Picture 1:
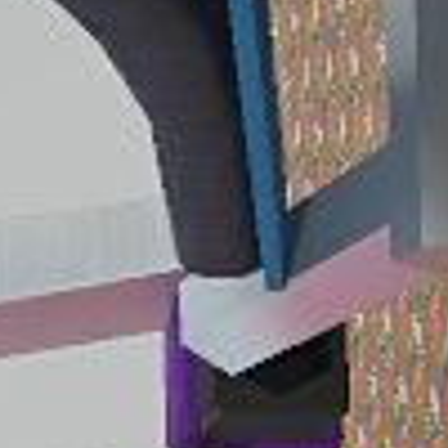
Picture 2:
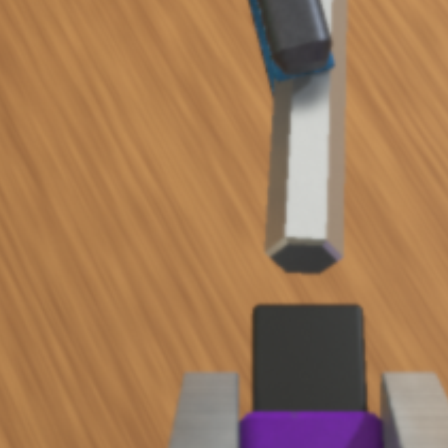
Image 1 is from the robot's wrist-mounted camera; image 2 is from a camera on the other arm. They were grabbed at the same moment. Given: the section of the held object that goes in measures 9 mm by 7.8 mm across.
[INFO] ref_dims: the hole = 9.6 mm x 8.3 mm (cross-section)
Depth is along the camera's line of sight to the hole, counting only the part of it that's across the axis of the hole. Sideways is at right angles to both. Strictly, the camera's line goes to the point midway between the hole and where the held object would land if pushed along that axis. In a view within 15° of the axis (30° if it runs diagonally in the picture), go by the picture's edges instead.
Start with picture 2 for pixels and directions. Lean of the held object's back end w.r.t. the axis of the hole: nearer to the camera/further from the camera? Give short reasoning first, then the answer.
Tip at [303, 259]
20 mm back along its center line: [308, 115]
If it were straight, that would be at [299, 98]
The difference has a component of 13.4 px further from the camera
At about 3.38 px/mm, that's 13.4 / 3.38 = 4.0 mm
Its back end leans asin(4.0 / 20) = 12° that way, so its tip points nearer to the camera
So: Further

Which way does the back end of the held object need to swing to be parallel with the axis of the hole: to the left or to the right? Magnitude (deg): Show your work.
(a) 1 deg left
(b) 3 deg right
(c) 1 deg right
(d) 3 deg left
Tip at [303, 259]
20 mm back along its center line: [308, 115]
If it were straight, that would be at [299, 98]
The difference has a component of 9.0 px to the right
At about 8.17 px/mm, that's 9.0 / 8.17 = 1.1 mm
Its back end leans asin(1.1 / 20) = 3° that way, so its tip points to the left
So: d

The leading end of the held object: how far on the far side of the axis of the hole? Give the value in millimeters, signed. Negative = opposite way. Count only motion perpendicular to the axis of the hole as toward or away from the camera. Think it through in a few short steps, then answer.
Picture 2: tip at [303, 259], hole at [305, 316]
Picture 1: tip at [228, 316], hole at [278, 337]
Let g be the gap along the axis, d the offset away from picture 2's camera, and s the offset to the right in picture 2
s ≈ -0.1 mm
In picture 2 it looks 6.3 mm out along the axis: 0.97 g - 0.25 d = 6.3
In picture 1 it looks -4.1 mm across the axis (right is positive): 0.89 d + 0.46 s = -4.1
Solving: g = 5.3 mm, d = -4.6 mm
So: -4.6

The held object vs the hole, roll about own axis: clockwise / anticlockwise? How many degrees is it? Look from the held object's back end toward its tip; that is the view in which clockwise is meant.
0 deg
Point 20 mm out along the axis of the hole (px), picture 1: [316, 269]
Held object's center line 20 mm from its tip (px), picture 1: [318, 264]
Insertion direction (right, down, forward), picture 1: [-0.19, 0.04, 0.98]
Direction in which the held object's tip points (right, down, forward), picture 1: [-0.38, -0.02, 0.93]
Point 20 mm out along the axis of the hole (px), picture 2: [301, 154]
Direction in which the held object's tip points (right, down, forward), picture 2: [-0.07, 0.79, -0.62]
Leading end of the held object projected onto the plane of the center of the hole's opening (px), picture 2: [304, 305]
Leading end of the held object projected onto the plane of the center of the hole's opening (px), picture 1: [220, 333]
